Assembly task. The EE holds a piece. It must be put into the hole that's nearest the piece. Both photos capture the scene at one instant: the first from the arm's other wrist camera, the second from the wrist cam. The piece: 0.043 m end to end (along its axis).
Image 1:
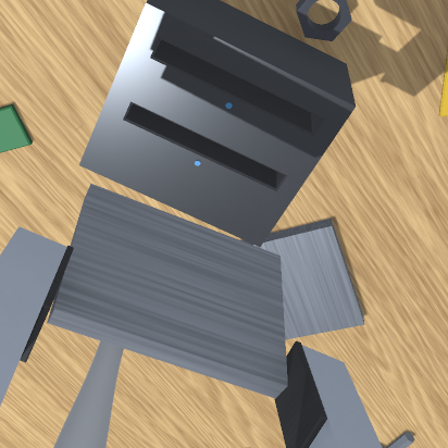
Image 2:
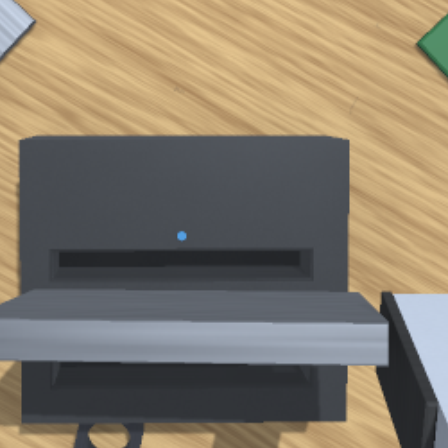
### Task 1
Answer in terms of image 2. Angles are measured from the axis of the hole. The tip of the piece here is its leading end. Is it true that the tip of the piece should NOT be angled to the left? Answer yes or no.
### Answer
no

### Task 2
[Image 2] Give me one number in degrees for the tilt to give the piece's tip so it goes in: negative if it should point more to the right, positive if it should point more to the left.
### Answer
+6°

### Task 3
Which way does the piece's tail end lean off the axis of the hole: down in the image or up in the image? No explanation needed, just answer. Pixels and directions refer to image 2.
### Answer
up

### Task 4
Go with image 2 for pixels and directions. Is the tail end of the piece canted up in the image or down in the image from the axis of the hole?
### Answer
up

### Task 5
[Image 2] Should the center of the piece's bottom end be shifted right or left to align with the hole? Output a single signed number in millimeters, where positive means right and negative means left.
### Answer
-1

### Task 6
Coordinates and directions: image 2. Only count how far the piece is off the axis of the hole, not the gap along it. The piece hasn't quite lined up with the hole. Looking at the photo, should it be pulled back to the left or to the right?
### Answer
It should be pulled back to the left.
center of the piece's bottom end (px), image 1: (184, 227)
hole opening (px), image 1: (205, 147)
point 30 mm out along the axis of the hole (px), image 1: (195, 195)
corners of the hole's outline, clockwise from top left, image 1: (131, 103), (285, 176), (276, 189), (125, 119)
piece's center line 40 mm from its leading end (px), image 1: (172, 343)
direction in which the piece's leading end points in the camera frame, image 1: [0.08, -0.66, 0.75]
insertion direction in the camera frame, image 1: [0.14, -0.56, 0.82]
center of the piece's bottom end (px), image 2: (194, 306)
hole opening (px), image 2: (181, 265)
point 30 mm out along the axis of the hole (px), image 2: (185, 288)
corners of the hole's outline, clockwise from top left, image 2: (51, 252), (311, 251), (310, 278), (52, 279)
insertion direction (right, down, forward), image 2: [-0.02, -0.07, 1.00]
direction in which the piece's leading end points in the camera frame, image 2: [0.08, 0.01, 1.00]
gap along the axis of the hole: 48 mm
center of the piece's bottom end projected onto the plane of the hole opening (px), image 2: (187, 265)
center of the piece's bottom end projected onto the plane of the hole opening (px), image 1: (202, 146)

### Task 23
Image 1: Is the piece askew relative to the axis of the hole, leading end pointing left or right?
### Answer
left
